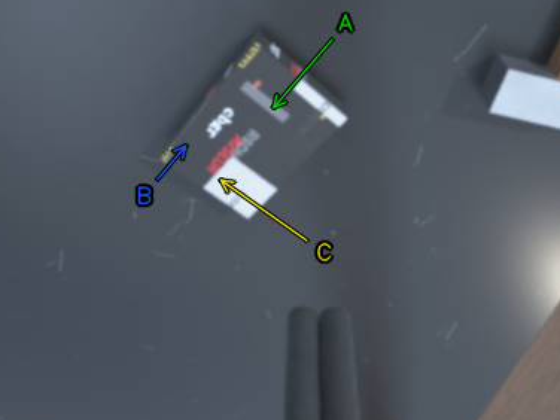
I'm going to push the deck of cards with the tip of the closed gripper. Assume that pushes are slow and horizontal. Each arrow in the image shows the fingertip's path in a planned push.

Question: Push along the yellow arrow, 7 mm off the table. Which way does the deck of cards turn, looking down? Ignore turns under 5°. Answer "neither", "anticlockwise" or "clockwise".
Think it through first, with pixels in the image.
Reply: The push goes from (307, 240) to (221, 180).
In the image, it goes mostly left.
The center of mass is at (252, 132).
The push's line passes below the center of mass.
Pushing left, below the center of mass, turns it clockwise.
Answer: clockwise
